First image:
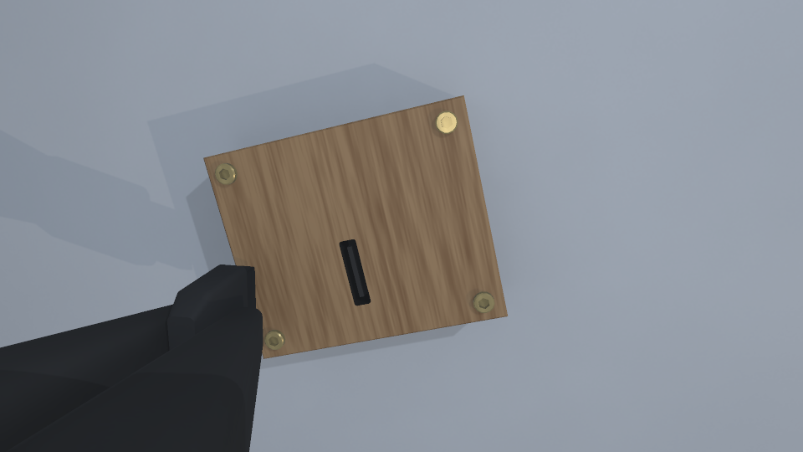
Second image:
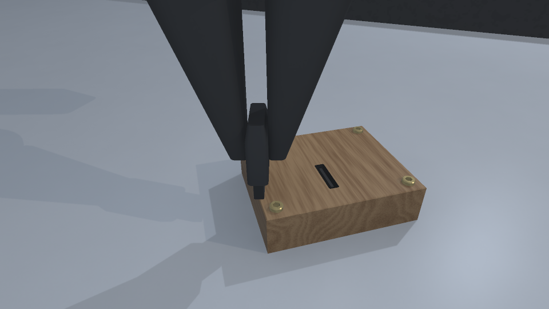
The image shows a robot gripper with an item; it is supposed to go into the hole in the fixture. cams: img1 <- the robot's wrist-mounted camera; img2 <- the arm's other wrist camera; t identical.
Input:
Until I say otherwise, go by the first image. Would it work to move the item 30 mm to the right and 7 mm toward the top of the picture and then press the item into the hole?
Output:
No. Roll the item 16° anticlockwise, as seen from its back end. Then make that move, and guide it straight in.
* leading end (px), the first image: [248, 296]
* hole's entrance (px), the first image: [355, 272]
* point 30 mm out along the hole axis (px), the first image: [326, 313]
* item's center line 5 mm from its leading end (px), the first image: [241, 303]
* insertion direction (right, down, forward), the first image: [0.10, -0.21, 0.97]
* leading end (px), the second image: [260, 185]
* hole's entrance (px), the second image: [326, 175]
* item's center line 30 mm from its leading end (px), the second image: [257, 123]
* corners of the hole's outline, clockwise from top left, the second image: [314, 165], [323, 163], [339, 187], [329, 189]
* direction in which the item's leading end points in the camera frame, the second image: [0.00, 0.82, 0.58]
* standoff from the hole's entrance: 2 mm
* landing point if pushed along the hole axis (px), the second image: [260, 188]
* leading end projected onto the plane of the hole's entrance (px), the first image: [251, 294]
